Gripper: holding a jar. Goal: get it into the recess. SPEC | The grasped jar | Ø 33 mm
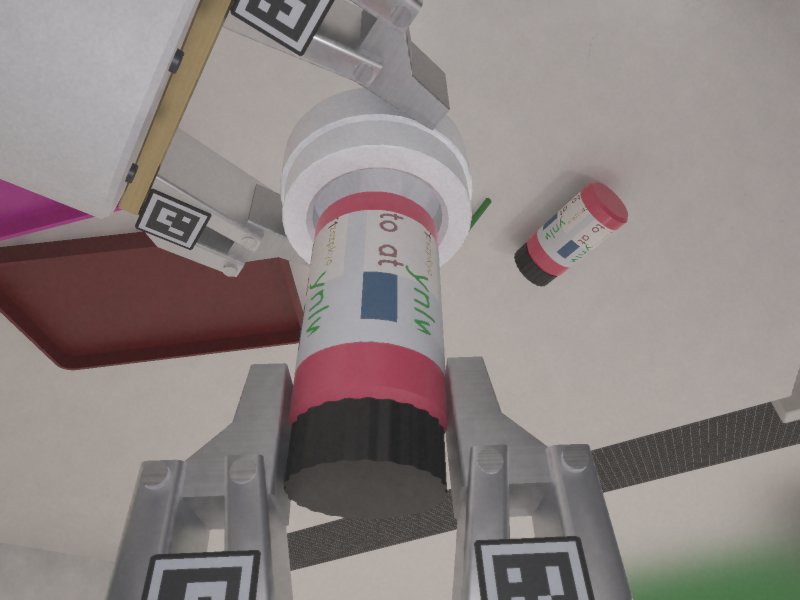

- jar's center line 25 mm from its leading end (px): [373, 305]
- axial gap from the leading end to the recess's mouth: 3 mm
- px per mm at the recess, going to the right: 3.6
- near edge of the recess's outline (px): [376, 172]
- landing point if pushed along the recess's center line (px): [376, 224]

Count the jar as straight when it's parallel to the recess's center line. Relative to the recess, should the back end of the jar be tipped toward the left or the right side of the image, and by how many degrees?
Toward the right side, 3 degrees
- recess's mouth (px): [377, 224]

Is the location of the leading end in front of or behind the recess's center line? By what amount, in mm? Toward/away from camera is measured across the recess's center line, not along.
0 mm
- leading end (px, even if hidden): [376, 233]
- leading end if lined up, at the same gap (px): [378, 233]
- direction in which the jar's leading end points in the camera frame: [0.00, -0.78, 0.63]
